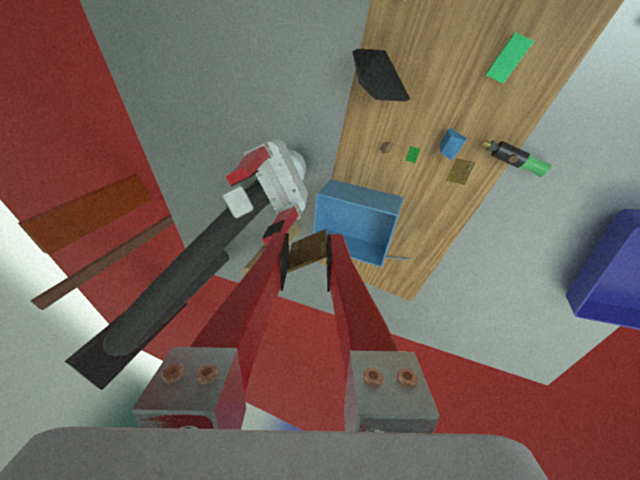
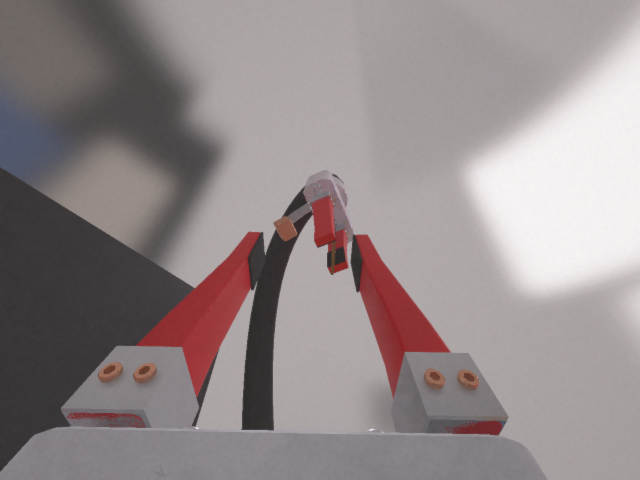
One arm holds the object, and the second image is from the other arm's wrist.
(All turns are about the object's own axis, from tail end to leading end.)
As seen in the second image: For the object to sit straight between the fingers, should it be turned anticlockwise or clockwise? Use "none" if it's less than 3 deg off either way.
anticlockwise
